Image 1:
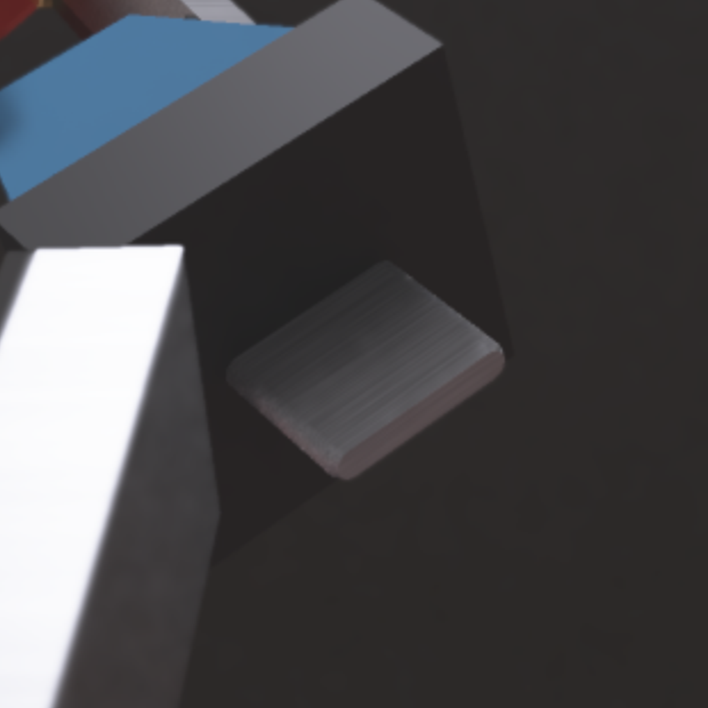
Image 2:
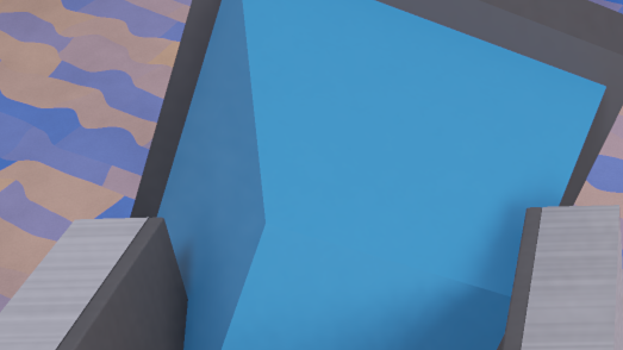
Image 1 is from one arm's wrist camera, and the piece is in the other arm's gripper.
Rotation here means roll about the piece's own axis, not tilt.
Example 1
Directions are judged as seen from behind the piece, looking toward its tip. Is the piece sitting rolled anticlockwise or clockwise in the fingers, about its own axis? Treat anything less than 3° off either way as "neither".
Clockwise
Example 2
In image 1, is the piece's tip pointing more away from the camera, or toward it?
Toward
